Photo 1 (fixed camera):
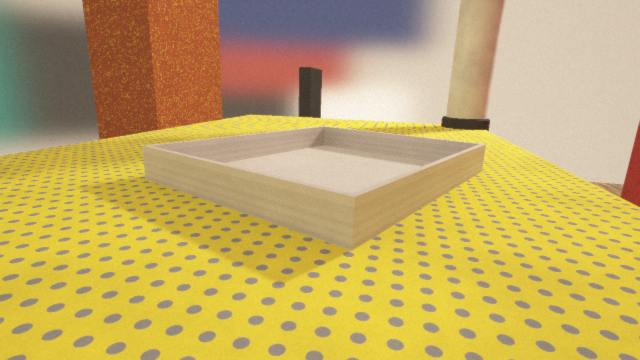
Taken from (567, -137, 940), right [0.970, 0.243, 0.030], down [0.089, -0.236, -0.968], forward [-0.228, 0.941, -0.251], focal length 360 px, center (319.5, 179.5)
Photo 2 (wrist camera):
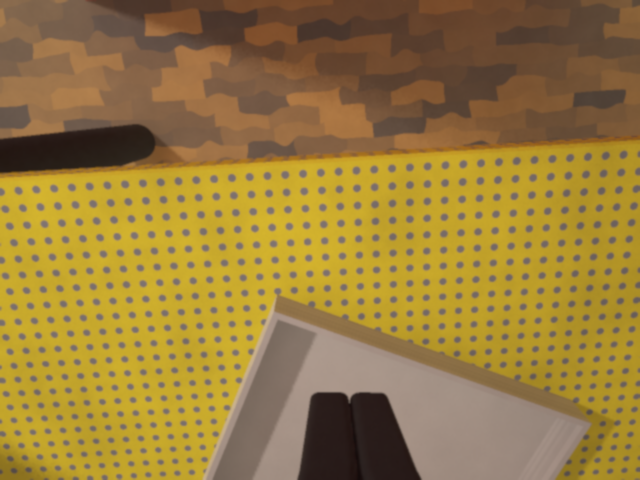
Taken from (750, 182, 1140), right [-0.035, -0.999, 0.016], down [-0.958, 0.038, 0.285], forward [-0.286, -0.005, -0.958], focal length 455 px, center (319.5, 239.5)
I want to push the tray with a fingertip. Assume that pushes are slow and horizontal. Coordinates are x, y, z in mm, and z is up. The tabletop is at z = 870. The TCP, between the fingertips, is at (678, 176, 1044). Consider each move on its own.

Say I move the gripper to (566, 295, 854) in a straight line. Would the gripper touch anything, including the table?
Yes.

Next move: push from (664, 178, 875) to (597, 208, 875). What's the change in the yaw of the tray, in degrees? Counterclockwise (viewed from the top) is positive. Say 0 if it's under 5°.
12
